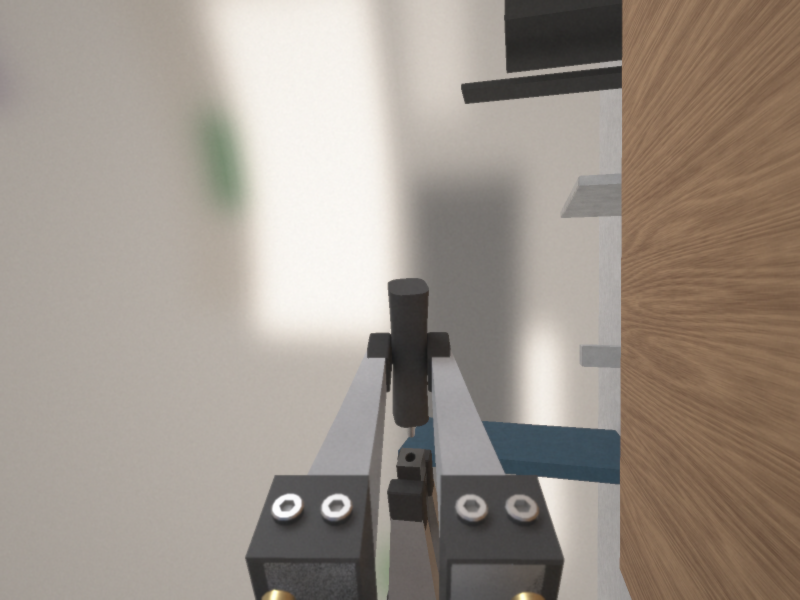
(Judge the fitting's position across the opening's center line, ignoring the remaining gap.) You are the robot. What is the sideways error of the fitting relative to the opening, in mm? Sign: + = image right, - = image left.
+1 mm
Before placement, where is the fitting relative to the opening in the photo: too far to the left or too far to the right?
It's too far to the right.
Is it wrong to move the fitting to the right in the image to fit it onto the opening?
Yes
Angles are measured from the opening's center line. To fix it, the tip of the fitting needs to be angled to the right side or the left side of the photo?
It needs to be angled to the right side.
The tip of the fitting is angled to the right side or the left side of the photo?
It is angled to the left side.
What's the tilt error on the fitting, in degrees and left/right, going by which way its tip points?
3° left
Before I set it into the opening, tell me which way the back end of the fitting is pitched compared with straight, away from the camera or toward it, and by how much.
Toward the camera by 6°
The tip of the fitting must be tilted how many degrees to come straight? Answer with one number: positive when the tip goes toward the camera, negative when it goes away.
+6°
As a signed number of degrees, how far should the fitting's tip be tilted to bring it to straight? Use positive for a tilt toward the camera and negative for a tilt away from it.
+6°
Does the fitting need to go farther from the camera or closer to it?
Closer to the camera, by 3 mm.
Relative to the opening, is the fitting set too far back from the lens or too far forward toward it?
Too far back from the lens, 3 mm.
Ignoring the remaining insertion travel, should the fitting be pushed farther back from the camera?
No.
